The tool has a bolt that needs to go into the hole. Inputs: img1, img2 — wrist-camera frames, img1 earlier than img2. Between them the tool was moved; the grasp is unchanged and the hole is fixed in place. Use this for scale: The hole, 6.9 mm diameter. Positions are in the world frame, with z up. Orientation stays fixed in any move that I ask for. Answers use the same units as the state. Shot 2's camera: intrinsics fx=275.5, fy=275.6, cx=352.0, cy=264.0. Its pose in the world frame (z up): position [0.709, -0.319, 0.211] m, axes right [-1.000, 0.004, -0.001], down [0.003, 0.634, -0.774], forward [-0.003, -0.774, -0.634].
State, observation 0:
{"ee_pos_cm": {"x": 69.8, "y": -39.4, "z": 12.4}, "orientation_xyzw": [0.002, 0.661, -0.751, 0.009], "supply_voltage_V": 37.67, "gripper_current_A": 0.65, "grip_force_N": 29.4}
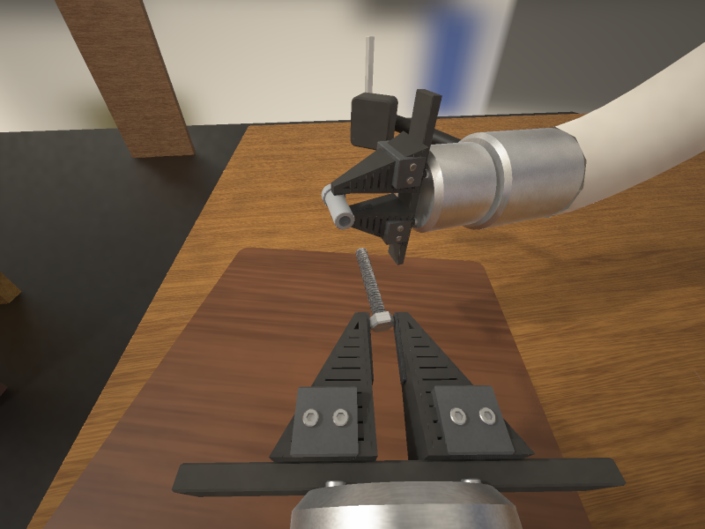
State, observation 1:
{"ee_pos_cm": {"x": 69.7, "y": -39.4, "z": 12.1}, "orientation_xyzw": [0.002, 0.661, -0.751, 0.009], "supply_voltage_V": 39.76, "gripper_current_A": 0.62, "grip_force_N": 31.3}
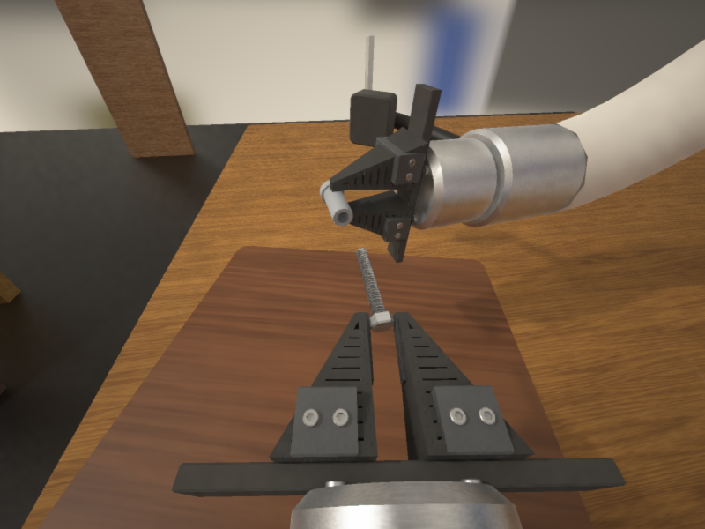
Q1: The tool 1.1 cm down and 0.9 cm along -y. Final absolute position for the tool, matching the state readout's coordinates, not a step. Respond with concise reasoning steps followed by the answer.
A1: Now at {"x": 69.7, "y": -39.4, "z": 12.1}
Move by {"x": 0.0, "y": -0.9, "z": -1.1}
x: 69.7 + 0.0 = 69.7
y: -39.4 - 0.9 = -40.3
z: 12.1 - 1.1 = 11.0
Answer: {"x": 69.7, "y": -40.3, "z": 11.0}

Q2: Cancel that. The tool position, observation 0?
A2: {"x": 69.8, "y": -39.4, "z": 12.4}
